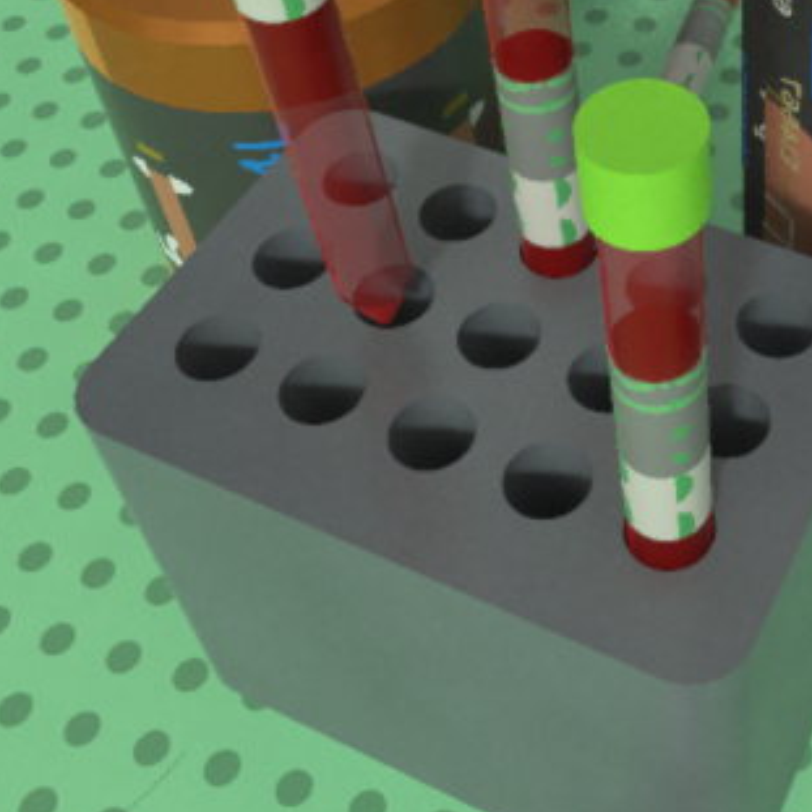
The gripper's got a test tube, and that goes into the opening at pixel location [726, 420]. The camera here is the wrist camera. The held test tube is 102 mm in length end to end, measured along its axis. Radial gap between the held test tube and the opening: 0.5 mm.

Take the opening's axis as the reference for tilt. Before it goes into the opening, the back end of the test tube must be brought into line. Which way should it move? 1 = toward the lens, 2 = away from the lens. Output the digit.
2
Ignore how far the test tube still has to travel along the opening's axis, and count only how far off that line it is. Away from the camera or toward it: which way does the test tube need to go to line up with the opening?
toward
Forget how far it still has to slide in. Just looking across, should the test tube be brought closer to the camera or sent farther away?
closer
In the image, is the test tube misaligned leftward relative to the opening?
Yes
